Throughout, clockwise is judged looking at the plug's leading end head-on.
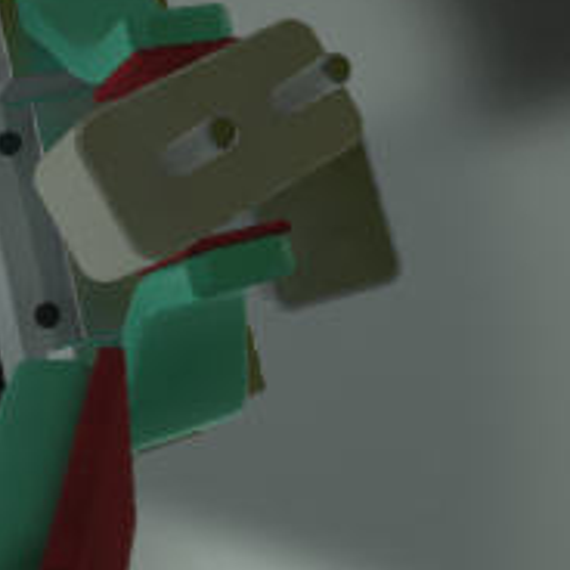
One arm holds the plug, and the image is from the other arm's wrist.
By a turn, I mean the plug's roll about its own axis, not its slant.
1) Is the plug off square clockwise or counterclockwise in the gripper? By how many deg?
Counterclockwise, 17°
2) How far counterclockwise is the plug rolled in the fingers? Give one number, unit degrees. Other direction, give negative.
17
